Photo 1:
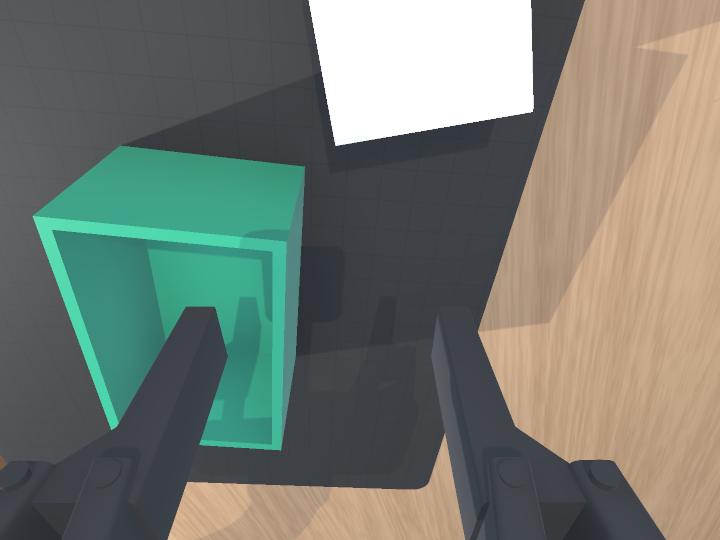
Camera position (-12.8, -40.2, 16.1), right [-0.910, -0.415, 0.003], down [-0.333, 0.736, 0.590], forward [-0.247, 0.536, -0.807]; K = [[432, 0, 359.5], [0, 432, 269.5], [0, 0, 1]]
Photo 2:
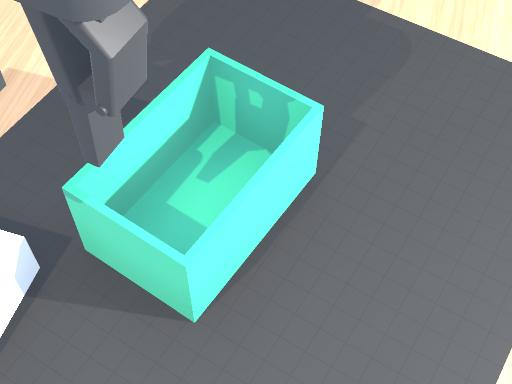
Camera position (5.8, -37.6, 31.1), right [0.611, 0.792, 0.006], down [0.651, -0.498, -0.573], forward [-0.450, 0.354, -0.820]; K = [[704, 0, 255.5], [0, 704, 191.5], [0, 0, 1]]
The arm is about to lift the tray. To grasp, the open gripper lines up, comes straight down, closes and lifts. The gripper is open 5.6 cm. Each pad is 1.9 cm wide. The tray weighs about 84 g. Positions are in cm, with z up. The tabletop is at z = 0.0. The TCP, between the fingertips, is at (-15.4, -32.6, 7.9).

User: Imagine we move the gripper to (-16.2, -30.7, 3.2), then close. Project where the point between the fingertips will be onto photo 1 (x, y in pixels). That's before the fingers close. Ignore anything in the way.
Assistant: (336, 284)

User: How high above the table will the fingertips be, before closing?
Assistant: 3.2 cm

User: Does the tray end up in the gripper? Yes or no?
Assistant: Yes

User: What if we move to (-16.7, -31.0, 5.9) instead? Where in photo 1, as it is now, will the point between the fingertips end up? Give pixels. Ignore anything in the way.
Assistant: (348, 334)

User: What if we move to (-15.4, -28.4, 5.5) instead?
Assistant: (288, 362)

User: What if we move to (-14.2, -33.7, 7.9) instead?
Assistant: (296, 287)

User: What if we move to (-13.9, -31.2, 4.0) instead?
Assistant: (277, 265)
